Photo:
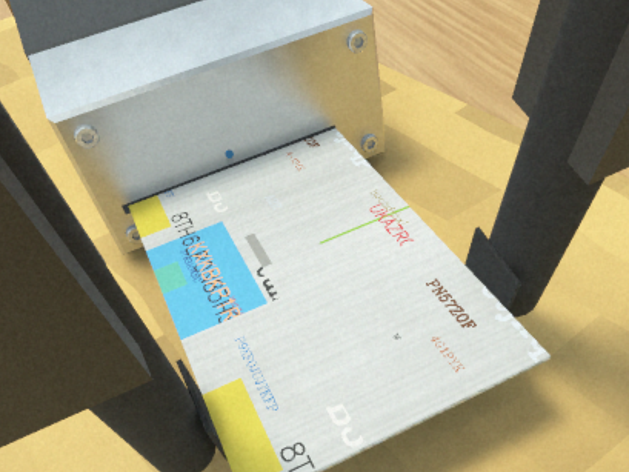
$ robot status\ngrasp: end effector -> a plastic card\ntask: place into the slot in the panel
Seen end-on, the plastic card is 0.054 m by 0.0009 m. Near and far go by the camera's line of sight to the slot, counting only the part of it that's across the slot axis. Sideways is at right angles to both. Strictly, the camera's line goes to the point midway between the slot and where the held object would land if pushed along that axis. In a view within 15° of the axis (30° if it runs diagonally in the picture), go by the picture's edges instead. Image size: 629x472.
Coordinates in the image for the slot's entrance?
(233, 168)
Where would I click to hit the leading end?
(235, 166)
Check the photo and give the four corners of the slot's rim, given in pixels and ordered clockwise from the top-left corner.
(121, 205), (335, 124), (336, 134), (125, 214)
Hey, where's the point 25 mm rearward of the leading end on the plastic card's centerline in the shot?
(271, 221)
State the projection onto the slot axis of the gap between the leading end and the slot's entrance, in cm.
0.0
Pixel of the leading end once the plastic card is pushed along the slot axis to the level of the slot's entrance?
(235, 166)
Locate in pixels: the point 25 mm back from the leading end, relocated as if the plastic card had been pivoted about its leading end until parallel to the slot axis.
(272, 221)
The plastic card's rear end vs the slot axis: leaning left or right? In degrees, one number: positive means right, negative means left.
-0.4
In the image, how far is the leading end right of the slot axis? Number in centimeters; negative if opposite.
0.1
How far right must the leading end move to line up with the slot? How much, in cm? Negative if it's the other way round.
-0.1
